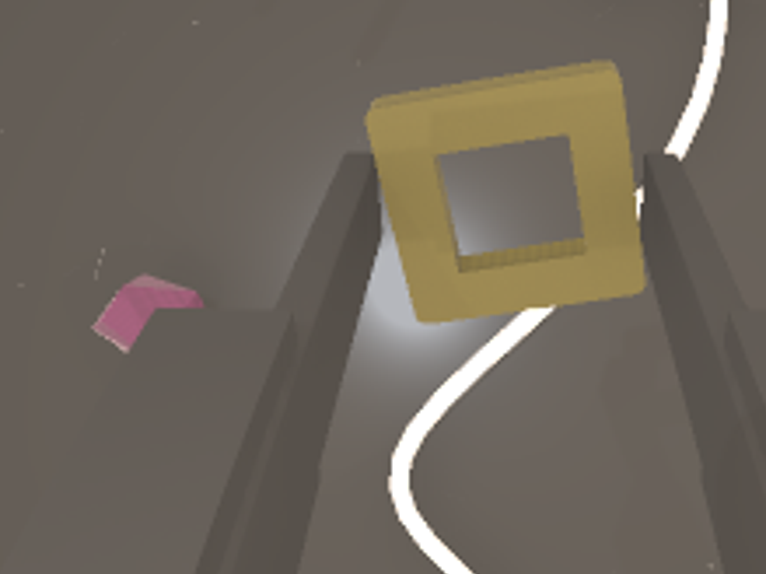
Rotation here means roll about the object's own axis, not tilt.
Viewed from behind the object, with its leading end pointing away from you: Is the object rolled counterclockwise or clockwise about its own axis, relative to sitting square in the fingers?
counterclockwise
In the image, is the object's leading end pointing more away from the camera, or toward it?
away
